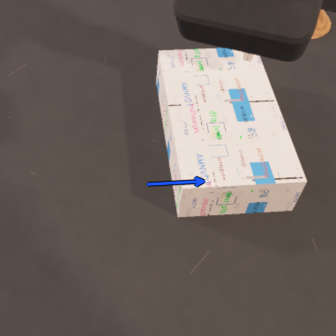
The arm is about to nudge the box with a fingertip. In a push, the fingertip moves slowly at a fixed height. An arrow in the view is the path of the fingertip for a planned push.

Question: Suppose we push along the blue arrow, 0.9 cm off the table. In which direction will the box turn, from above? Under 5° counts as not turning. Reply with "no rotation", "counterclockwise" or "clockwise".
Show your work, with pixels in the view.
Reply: The push goes from (148, 184) to (203, 181).
In the view, it goes mostly right.
The center of mass is at (220, 124). Projected to the push's height, it's at (218, 131).
The push's line passes below the center of mass.
Pushing right, below the center of mass, turns it counterclockwise.
Answer: counterclockwise
